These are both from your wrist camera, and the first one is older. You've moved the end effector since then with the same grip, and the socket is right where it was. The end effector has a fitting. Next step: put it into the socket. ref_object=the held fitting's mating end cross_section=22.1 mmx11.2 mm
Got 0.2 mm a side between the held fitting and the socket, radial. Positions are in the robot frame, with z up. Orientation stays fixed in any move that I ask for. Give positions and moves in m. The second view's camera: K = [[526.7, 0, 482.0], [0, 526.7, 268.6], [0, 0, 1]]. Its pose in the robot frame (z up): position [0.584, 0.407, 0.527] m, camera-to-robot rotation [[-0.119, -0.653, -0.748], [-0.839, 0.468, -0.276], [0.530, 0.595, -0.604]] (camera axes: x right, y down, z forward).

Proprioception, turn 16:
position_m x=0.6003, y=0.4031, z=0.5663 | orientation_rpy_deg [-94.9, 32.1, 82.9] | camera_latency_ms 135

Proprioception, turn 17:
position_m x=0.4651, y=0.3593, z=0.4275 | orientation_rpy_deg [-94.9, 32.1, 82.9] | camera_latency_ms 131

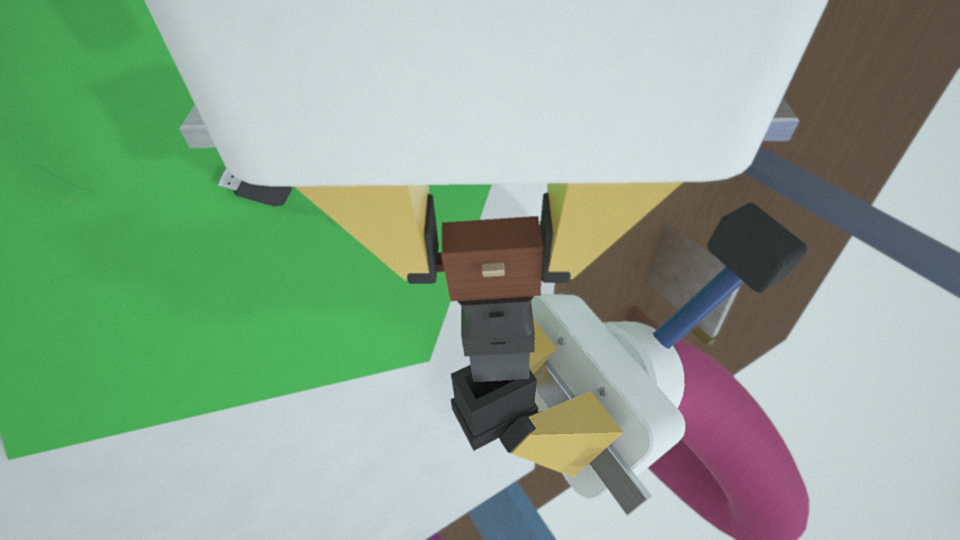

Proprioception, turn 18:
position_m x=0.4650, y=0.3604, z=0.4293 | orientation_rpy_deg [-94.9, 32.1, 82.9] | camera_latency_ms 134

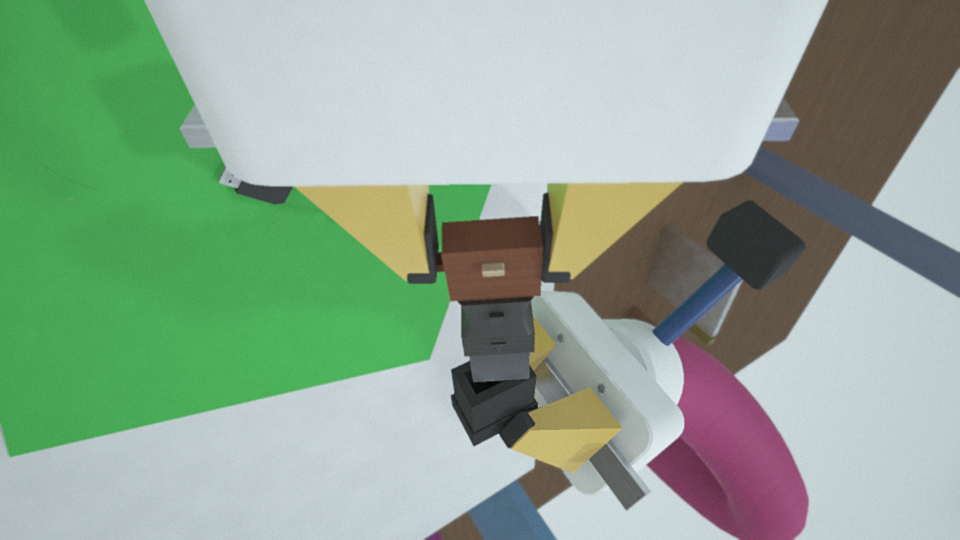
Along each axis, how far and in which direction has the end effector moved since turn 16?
x=-0.1353, y=-0.0427, z=-0.1370
